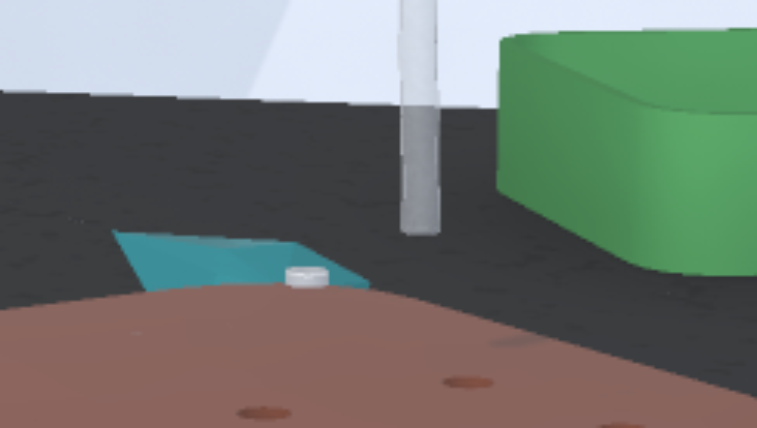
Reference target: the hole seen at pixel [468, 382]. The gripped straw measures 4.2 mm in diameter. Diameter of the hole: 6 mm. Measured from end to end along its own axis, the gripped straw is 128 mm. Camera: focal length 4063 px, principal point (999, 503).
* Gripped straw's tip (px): (421, 230)
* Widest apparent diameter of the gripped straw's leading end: 38 px
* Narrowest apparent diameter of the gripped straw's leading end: 8 px
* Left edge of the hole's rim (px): (441, 382)
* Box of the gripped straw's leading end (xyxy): [402, 226, 440, 234]
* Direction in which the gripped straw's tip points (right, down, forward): [-0.02, 0.96, 0.27]
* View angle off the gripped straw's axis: 78°

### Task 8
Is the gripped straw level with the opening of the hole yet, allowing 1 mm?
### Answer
No
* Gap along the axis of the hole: 15 mm
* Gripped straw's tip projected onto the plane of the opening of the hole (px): (420, 362)
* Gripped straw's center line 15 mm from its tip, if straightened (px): (422, 97)

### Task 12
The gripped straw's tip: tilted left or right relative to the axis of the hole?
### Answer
Right

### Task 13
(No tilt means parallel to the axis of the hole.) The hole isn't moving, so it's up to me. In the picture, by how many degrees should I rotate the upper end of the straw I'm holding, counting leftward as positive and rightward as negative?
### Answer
-2°

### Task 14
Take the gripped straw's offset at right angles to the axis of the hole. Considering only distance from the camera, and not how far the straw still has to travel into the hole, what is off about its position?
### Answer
It is too far from the camera

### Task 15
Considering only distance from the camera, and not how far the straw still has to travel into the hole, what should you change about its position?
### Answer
Move it closer to the camera
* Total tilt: 2°
